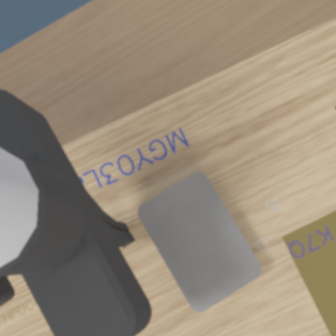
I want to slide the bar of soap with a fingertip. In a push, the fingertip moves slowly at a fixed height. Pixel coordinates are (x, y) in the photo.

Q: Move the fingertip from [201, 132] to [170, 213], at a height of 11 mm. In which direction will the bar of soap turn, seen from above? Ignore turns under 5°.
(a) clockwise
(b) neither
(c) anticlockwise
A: c
